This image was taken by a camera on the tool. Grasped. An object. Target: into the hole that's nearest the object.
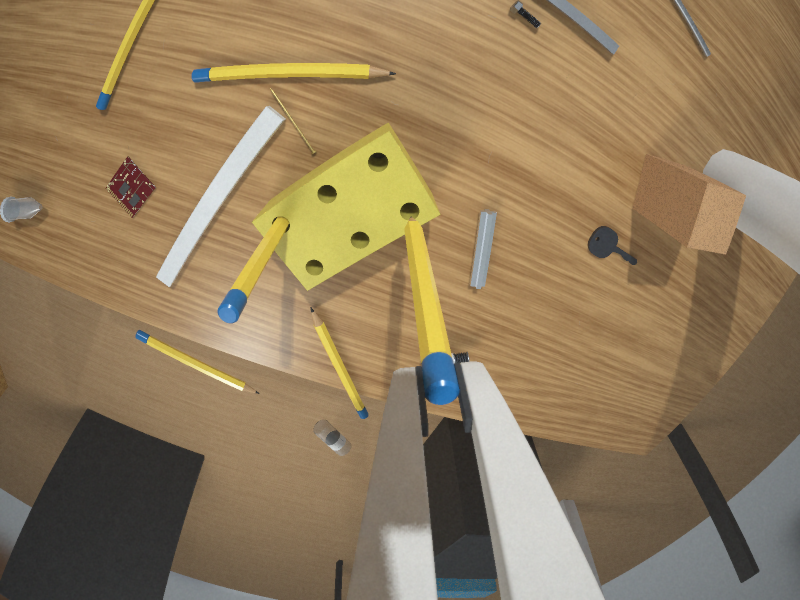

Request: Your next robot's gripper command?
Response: It's lined up and straight, so guide it straight in.
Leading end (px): [411, 217]
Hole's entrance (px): [409, 211]
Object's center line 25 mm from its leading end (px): [414, 233]
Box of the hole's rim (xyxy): [400, 202, 419, 220]
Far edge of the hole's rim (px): [411, 220]
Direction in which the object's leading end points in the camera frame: [-0.03, -0.54, 0.84]
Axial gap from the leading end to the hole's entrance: 12.0 mm
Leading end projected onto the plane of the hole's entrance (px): [409, 210]
